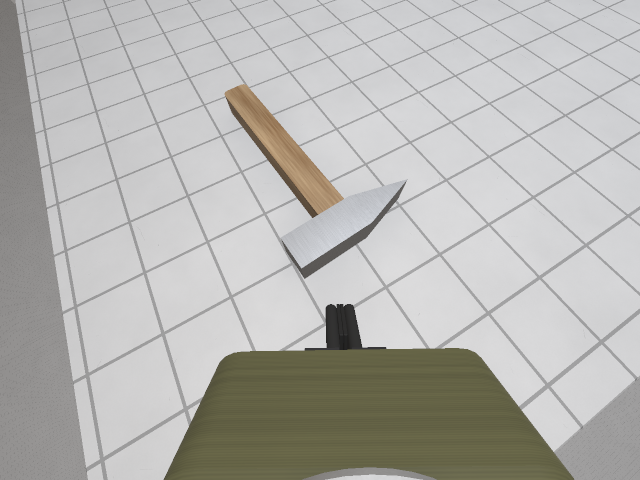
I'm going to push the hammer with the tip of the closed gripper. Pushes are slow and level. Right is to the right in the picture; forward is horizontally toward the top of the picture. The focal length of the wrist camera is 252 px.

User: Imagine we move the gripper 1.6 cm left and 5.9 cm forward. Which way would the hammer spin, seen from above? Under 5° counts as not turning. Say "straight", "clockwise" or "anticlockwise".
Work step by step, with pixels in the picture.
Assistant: The push goes from [339, 317] to [315, 237].
In the picture, it goes mostly up.
The center of mass is at [333, 220]. Projected to the push's height, it's at [333, 214].
The push's line passes left of the center of mass.
Pushing up, left of the center of mass, turns it clockwise.
Answer: clockwise
